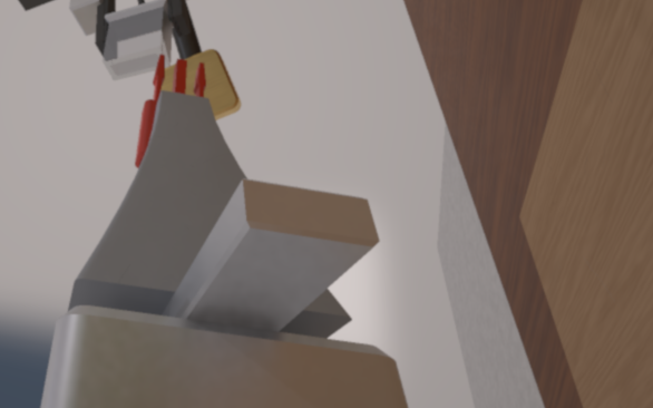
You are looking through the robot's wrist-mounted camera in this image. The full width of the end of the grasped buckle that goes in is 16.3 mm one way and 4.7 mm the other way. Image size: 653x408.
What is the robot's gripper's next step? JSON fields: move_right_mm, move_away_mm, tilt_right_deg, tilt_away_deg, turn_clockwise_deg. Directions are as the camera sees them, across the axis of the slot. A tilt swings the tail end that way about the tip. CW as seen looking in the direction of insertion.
{"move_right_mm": -14.6, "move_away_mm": 6.5, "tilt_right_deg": 2, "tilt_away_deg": 1, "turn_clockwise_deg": -33}
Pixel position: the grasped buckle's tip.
[180, 63]
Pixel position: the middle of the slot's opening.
[136, 64]
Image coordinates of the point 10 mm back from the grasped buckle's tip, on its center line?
[179, 84]
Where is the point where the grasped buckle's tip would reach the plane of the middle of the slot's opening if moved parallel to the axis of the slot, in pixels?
[180, 53]
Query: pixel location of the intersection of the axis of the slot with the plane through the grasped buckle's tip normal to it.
[134, 75]
